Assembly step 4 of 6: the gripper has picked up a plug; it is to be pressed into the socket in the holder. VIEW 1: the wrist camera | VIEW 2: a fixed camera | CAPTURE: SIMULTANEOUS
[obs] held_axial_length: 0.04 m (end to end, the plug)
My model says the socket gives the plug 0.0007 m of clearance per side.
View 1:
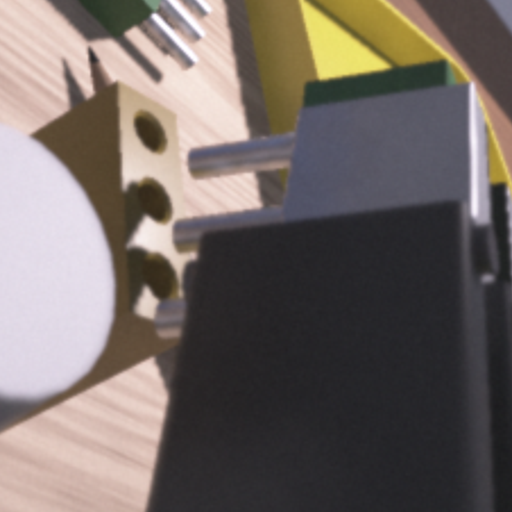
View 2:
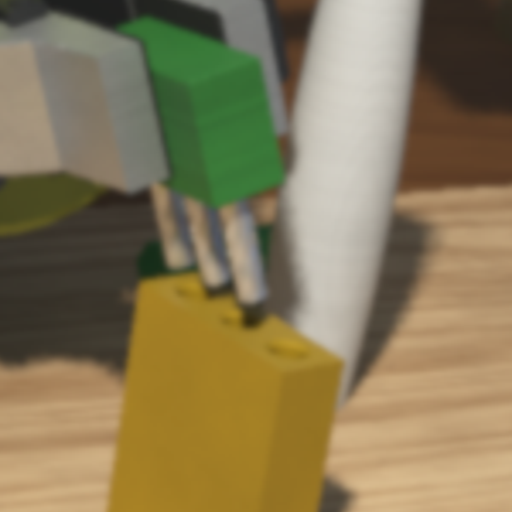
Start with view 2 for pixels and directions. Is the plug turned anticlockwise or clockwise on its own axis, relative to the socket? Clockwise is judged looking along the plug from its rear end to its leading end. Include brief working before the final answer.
Across its leading end, its midline runs from (205, 283) to (228, 274)
Matched to the socket, that would run from (207, 283) to (227, 273)
So it's rolled about 9° clockwise
Answer: Clockwise

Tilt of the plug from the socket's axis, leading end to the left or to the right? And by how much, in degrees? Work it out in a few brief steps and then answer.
Leading end at (217, 278)
30 mm back along its center line: (179, 106)
If it were straight, that would be at (245, 105)
The difference has a component of 64.3 px to the left
At about 6.29 px/mm, that's 64.3 / 6.29 = 10.2 mm
Its rear end leans asin(10.2 / 30) = 20° that way, so its leading end points to the right
Answer: 20 degrees right

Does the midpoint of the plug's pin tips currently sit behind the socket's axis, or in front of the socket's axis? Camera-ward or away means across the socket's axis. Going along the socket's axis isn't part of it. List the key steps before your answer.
View 2: leading end at (217, 278), socket at (241, 320)
View 1: leading end at (179, 236), socket at (155, 200)
Let g be the gap along the axis, d the offset away from view 2's camera, and s the offset to the right in view 2
s ≈ -5.0 mm
In view 2 it looks 6.0 mm out along the axis: 0.92 g + 0.38 d = 6.0
In view 1 it looks 0.6 mm out along the axis: 0.84 g - 0.54 d - 0.09 s = 0.6
Solving: g = 4.0 mm, d = 6.0 mm
Answer: Behind
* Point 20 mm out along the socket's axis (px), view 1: (265, 138)
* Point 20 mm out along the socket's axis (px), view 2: (260, 205)
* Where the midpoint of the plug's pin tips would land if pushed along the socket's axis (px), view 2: (213, 301)
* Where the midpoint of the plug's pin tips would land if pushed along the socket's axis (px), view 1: (157, 248)
